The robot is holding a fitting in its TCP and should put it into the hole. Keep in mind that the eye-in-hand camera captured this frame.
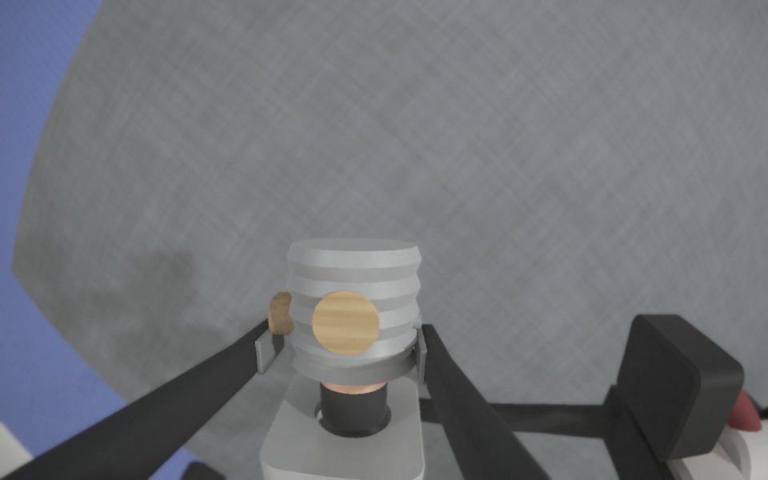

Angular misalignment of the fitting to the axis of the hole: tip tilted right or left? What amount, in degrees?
Right, 1.7°
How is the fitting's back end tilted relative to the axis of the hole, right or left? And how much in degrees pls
Left, 1.7°
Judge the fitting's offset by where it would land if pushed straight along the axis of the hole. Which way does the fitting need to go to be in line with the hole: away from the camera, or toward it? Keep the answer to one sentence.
It needs to go away from the camera.
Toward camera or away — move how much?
3.6 mm away from the camera.
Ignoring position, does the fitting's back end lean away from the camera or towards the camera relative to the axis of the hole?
Away
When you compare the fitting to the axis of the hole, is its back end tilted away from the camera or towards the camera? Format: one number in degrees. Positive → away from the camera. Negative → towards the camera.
6.0
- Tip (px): [353, 413]
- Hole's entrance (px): [352, 412]
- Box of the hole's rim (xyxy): [317, 392, 388, 436]
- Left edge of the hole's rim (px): [317, 410]
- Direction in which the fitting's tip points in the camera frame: [-0.02, 1.00, 0.09]
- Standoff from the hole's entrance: 2.6 mm
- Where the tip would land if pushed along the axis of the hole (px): [353, 419]
